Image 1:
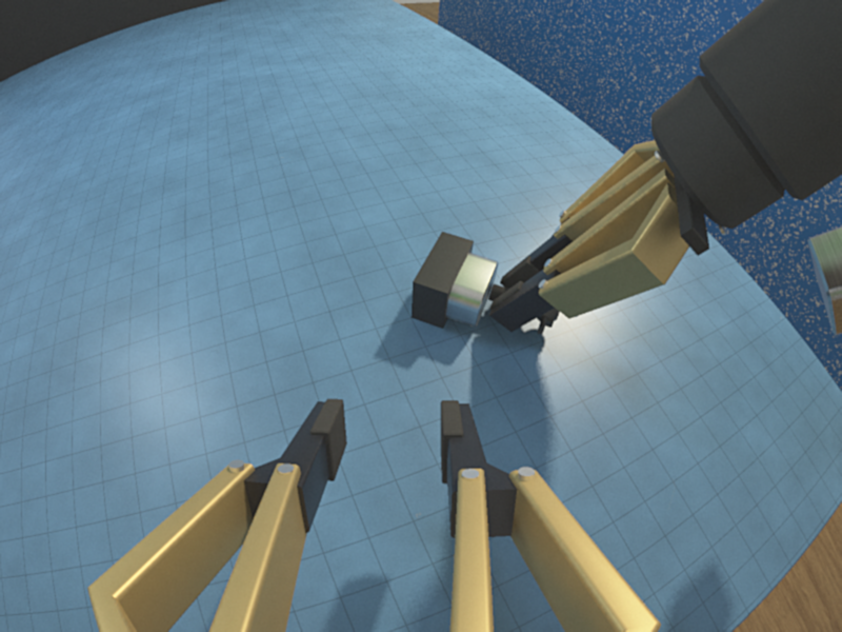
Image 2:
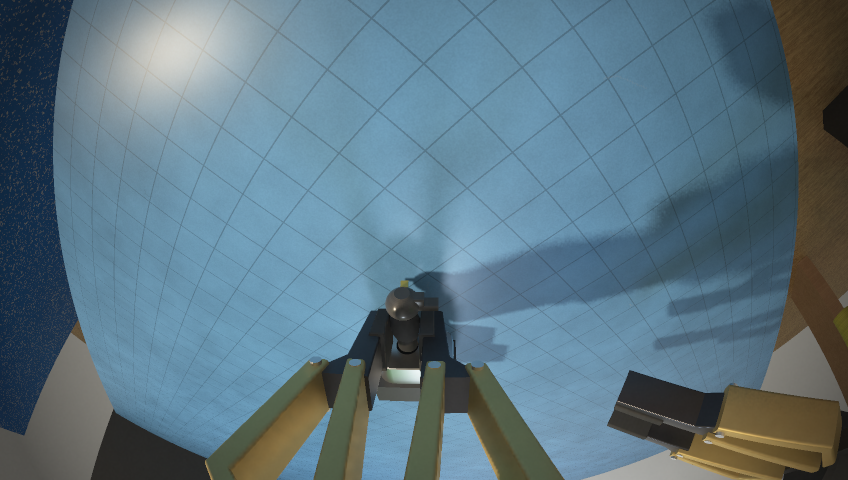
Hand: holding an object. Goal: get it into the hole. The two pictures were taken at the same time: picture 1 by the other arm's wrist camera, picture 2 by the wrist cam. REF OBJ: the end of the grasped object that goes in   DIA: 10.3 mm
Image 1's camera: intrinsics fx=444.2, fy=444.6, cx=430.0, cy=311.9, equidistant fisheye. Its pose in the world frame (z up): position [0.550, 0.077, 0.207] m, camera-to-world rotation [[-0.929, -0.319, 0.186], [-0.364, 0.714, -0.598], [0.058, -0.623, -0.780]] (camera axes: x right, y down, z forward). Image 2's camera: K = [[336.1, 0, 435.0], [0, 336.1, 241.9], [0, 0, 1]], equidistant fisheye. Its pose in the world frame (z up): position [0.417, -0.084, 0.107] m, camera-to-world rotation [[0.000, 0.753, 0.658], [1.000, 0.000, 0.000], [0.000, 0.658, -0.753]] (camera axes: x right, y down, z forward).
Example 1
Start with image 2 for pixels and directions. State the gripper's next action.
It's lined up and straight, so slide it straight in.
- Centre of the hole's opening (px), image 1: [489, 290]
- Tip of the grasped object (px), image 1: [491, 291]
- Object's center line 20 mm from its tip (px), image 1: [523, 302]
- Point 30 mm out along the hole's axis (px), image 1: [537, 307]
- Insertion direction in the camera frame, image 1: [-0.93, -0.32, 0.19]
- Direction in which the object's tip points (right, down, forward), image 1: [-0.93, -0.32, 0.18]
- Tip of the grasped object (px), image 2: [407, 344]
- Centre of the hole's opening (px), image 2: [407, 344]
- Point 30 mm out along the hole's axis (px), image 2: [403, 310]
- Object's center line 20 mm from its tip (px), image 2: [405, 322]
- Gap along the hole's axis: 1 mm
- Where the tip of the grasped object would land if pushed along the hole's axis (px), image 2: [408, 345]
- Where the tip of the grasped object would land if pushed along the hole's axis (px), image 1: [489, 291]
